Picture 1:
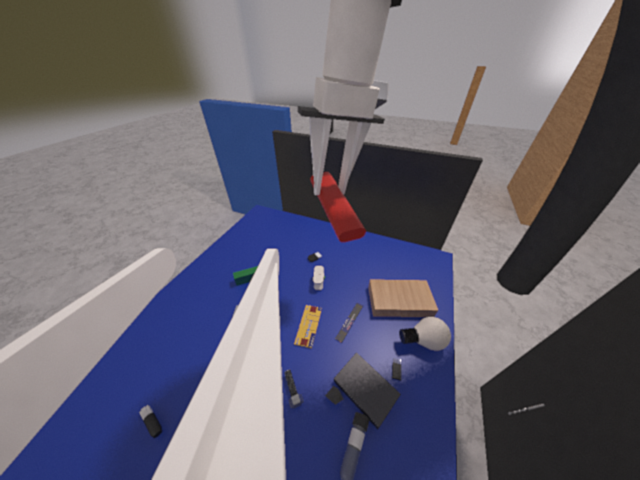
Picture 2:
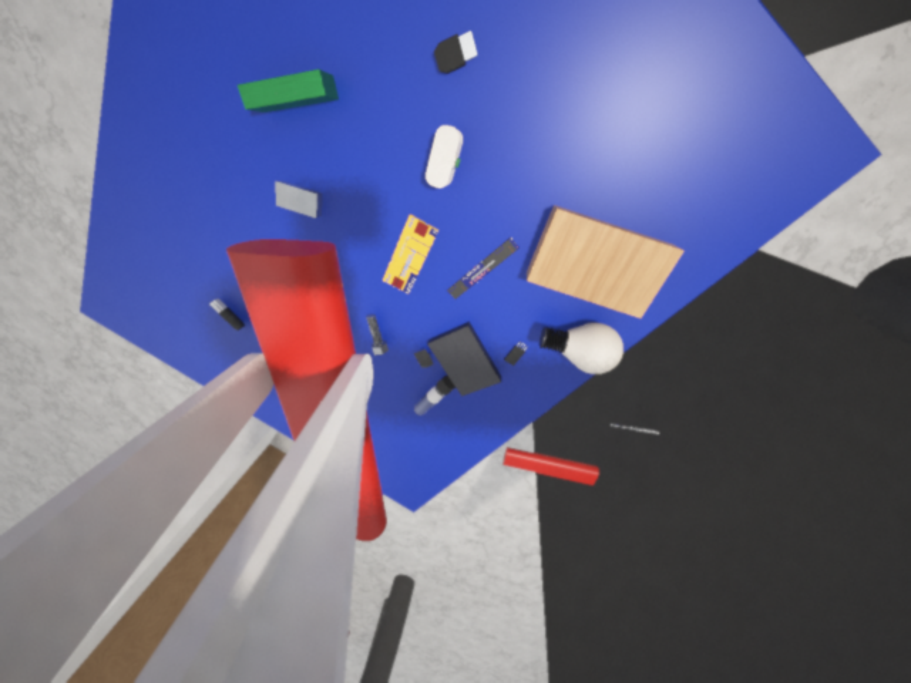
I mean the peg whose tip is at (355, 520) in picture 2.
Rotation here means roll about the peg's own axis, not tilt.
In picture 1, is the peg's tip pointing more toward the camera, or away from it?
Toward
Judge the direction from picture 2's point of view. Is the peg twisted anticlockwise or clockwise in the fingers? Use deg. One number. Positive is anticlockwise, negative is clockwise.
-13
